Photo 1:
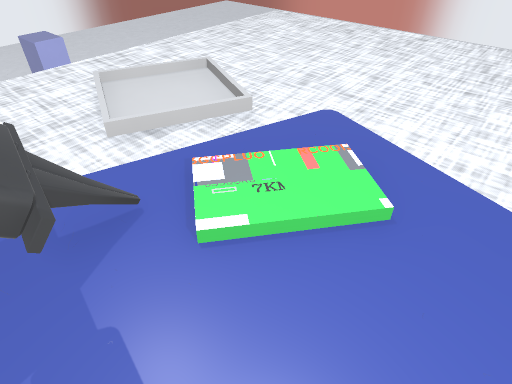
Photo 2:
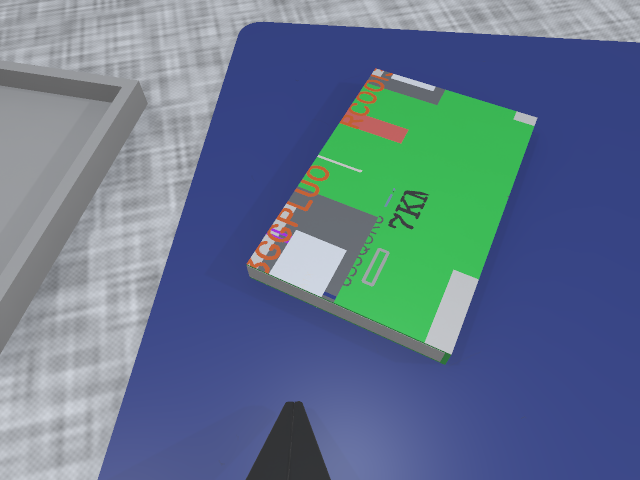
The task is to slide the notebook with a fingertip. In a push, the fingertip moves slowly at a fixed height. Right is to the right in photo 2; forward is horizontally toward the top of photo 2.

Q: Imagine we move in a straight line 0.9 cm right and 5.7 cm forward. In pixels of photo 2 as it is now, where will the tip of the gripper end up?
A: [321, 260]

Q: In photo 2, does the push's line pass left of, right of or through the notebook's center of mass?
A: Left of it

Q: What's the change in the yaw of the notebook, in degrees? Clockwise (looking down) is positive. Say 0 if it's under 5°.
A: 6
